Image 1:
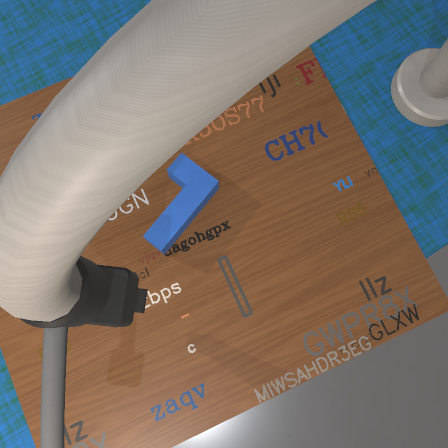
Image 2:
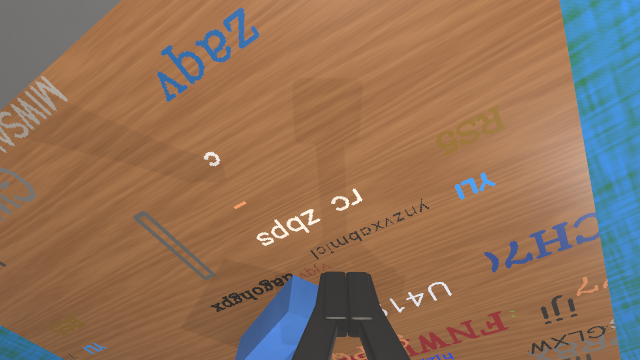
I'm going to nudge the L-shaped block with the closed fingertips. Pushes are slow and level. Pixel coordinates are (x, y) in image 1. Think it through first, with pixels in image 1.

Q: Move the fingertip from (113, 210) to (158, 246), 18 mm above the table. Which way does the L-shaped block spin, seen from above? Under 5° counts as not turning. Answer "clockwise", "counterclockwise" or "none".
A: Center of mass: (182, 202)
Looking along the push, its line passes 53 mm right of the center of mass.
Pushing on the right turns it counterclockwise.
Answer: counterclockwise
